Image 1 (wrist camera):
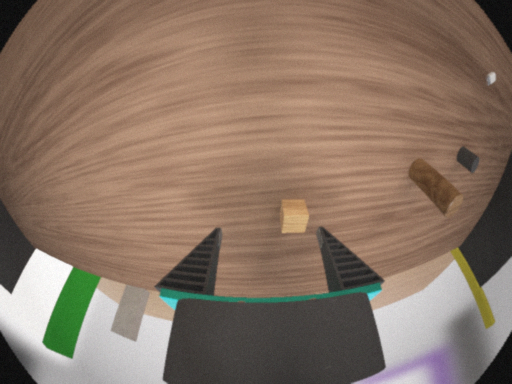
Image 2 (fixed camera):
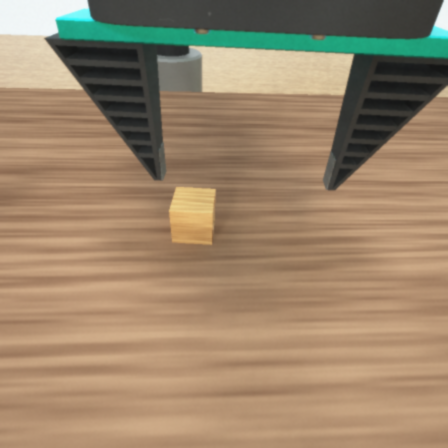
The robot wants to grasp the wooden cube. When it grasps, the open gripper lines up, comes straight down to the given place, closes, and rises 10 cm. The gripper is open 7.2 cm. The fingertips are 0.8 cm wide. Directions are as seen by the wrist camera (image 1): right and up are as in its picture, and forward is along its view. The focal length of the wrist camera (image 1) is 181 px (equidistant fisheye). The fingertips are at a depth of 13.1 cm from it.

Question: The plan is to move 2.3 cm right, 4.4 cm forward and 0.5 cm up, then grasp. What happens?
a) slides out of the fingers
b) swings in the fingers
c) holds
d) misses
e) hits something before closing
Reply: c

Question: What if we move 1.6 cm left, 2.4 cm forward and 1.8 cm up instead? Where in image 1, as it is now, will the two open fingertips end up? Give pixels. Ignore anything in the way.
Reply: (208, 204) and (290, 204)

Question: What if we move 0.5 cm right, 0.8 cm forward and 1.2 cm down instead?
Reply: (230, 242) and (318, 241)

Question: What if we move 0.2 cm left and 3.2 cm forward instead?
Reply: (226, 223) and (304, 223)

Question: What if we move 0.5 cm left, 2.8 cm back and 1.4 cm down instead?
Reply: (206, 262) and (321, 261)

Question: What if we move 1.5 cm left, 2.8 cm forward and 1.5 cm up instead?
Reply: (211, 207) and (291, 208)

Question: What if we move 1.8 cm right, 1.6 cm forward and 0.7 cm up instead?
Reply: (247, 218) and (330, 217)

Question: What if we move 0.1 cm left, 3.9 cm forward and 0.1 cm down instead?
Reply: (228, 223) and (302, 223)
